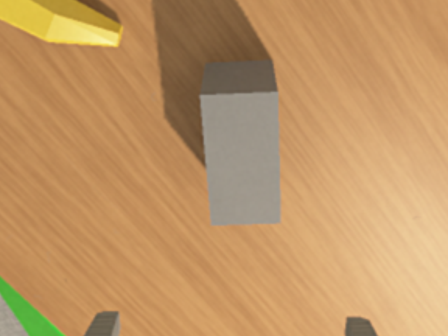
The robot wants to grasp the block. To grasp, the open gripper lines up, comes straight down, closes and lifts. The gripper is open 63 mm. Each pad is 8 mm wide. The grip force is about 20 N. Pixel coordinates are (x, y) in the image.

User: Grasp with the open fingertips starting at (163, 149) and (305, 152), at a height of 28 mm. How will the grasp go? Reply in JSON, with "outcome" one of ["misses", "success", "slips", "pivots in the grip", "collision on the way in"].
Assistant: {"outcome": "success"}
